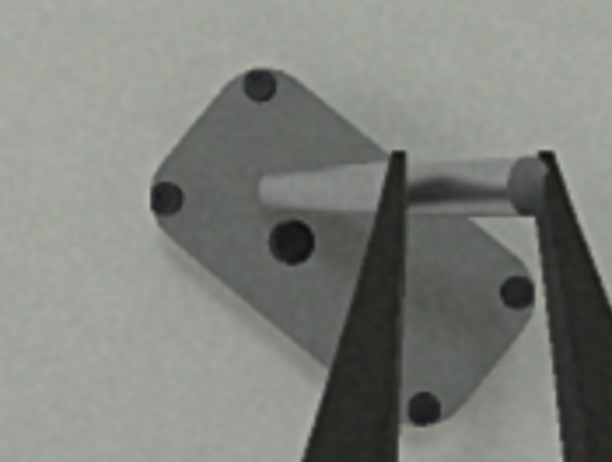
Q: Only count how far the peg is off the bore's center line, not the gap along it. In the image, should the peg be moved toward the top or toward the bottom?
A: Bottom
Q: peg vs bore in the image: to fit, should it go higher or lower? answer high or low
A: low
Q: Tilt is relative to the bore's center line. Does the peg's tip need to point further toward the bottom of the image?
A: Yes
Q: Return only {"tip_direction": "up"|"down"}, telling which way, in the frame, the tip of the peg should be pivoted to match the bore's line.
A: {"tip_direction": "down"}
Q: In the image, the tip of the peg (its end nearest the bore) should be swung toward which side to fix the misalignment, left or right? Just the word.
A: right
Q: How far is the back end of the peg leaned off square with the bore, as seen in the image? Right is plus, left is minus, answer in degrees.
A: 38°
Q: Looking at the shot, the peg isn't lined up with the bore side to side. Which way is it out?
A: Left
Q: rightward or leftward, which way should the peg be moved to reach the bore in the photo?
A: rightward
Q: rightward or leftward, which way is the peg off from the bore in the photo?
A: leftward
